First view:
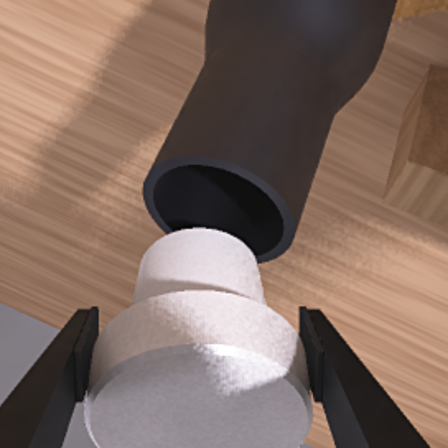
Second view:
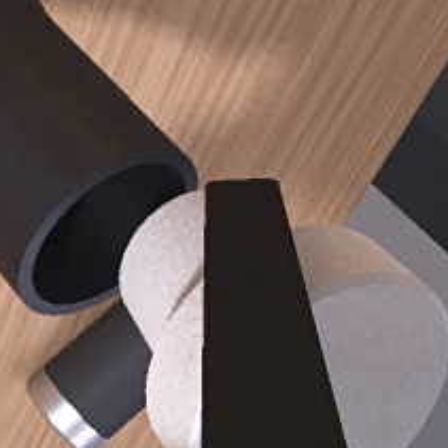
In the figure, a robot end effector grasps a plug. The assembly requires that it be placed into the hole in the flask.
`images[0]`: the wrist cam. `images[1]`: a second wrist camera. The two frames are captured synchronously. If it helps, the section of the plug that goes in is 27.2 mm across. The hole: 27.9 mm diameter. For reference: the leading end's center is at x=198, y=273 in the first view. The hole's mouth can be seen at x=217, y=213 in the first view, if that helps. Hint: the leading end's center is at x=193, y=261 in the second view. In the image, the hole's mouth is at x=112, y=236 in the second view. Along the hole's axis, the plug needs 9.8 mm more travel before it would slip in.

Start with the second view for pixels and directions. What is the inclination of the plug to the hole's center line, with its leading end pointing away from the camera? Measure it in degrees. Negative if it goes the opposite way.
22

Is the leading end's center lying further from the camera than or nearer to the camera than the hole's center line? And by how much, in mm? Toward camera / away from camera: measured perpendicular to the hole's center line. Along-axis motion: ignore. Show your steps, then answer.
The second view: leading end at x=193, y=261, hole at x=112, y=236
The first view: leading end at x=198, y=273, hole at x=217, y=213
Let g be the gap along the axis, d the offset away from the second view's camera, and s the offset to the right in the second view
s ≈ 6.5 mm
In the second view it looks 10.8 mm out along the axis: 0.87 g + 0.49 d - 0.01 s = 10.8
In the first view it looks 1.2 mm across the axis (right is positive): -0.7 d + 0.71 s = 1.2
Solving: g = 9.7 mm, d = 4.9 mm
Answer: further, 4.9 mm
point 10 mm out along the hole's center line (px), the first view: x=201, y=251
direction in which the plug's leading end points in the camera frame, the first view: [0.00, -0.62, 0.79]
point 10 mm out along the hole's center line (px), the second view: x=152, y=281
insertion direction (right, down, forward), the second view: [-0.62, -0.67, 0.41]
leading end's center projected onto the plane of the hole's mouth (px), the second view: x=154, y=218
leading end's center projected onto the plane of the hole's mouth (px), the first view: x=213, y=236
